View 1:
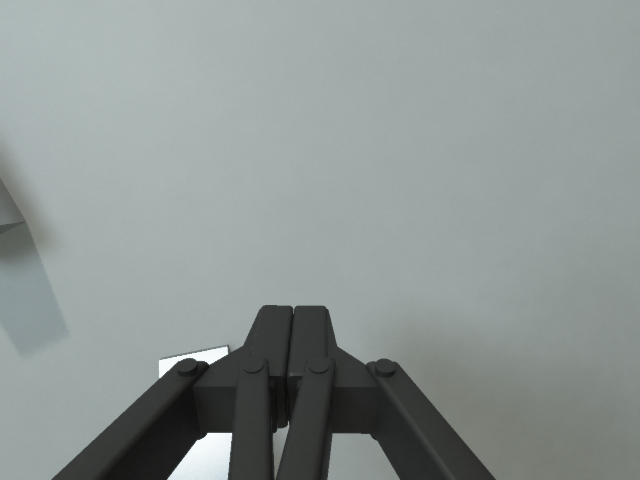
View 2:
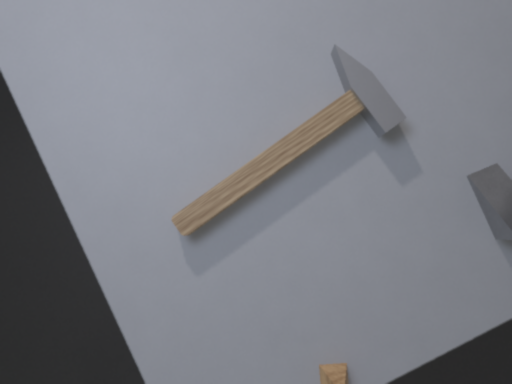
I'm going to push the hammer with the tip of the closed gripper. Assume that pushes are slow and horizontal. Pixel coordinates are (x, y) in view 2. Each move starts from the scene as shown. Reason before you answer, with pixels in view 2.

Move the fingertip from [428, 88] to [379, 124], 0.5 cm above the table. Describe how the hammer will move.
Center of mass: [355, 104]
Looking along the push, its line passes 3.2 cm left of the center of mass.
Pushing on the left turns it clockwise.
Answer: It slides, and turns clockwise by about 40° (seen from above).

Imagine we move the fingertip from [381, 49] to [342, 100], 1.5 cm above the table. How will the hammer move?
Center of mass: [355, 104]
Looking along the push, its line passes 1.4 cm right of the center of mass.
Pushing on the right turns it counterclockwise.
Answer: It slides, and turns counterclockwise by about 50° (seen from above).
